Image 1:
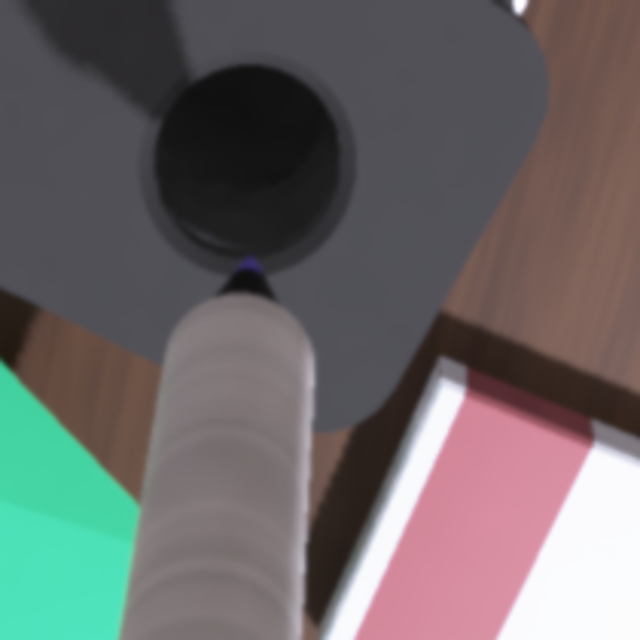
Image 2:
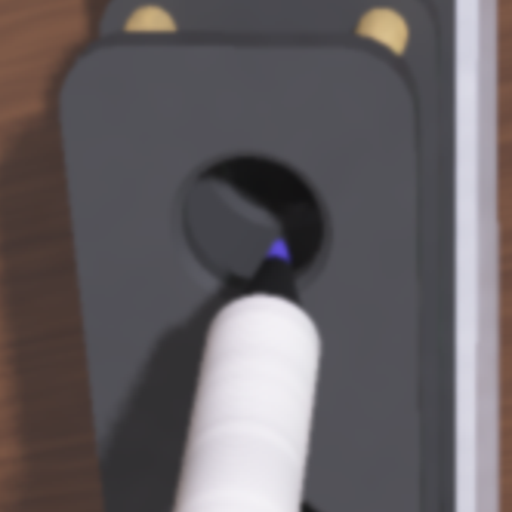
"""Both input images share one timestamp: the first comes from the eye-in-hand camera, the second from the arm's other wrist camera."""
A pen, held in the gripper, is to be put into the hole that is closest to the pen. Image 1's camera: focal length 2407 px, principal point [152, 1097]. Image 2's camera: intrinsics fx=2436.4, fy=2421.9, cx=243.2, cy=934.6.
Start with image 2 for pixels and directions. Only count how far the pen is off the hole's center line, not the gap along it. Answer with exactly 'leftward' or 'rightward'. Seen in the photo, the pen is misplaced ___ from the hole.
rightward
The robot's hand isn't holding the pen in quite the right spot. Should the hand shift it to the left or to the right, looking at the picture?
It should shift it to the left.
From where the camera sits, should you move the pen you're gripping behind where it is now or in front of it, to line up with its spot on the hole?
Behind
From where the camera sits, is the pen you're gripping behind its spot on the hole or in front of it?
In front
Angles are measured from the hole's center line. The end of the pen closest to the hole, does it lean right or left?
It leans left.
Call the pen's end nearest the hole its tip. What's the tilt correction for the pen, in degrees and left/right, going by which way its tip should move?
5° right
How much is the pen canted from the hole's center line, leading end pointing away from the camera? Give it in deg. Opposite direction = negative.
0
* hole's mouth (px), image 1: [247, 167]
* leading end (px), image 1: [250, 264]
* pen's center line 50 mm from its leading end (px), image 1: [215, 585]
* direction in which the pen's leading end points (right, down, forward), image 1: [0.07, -0.64, 0.77]
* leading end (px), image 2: [279, 245]
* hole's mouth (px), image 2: [250, 229]
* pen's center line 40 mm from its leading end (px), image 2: [242, 476]
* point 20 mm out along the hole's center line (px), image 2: [213, 325]
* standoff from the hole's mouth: 7.8 mm
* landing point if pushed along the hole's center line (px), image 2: [292, 210]
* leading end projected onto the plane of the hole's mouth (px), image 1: [247, 232]
